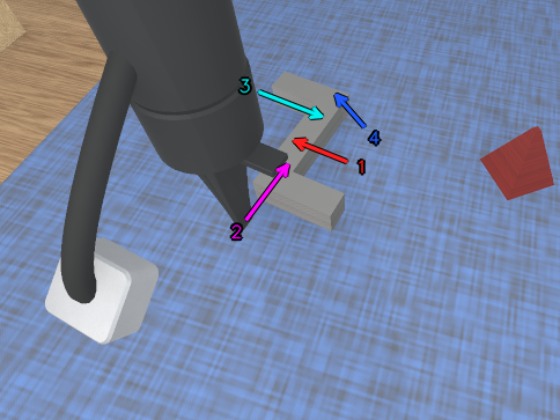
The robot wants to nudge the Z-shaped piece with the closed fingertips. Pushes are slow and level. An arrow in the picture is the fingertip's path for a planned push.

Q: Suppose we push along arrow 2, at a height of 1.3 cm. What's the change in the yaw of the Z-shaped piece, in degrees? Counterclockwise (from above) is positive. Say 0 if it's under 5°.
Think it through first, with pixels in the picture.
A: The push goes from (246, 219) to (287, 165).
In the picture, it goes mostly up.
The center of mass is at (305, 143).
The push's line passes through the center of mass.
Pushing up, through the center of mass, slides it with almost no turn.
Answer: 0
